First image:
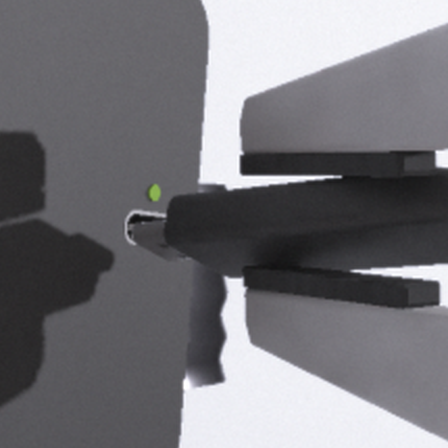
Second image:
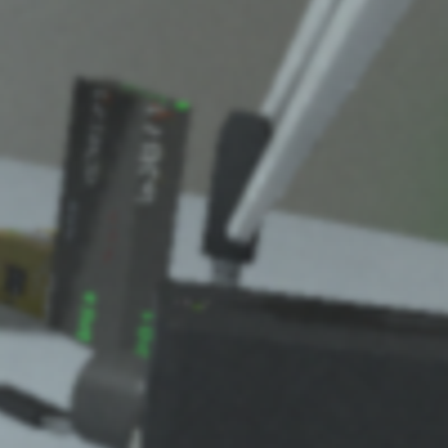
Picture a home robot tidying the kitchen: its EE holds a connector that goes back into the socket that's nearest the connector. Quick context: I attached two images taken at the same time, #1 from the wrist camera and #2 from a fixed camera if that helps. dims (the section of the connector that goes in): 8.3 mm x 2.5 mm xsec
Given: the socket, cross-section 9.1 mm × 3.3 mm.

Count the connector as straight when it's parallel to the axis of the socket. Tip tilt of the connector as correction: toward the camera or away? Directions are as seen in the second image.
As correction, the tip should be tilted 6° toward the camera.
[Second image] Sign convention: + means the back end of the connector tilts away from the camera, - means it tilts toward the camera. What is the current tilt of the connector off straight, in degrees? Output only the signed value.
-6
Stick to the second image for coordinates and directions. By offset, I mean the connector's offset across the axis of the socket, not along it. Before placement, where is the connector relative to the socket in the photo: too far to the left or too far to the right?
It's too far to the right.
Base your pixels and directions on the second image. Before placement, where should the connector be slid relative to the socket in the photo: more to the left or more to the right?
It should be slid more to the left.
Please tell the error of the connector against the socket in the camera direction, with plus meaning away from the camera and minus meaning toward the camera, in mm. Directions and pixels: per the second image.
+2.1 mm
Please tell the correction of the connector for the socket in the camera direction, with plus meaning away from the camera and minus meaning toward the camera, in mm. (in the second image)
-2.1 mm
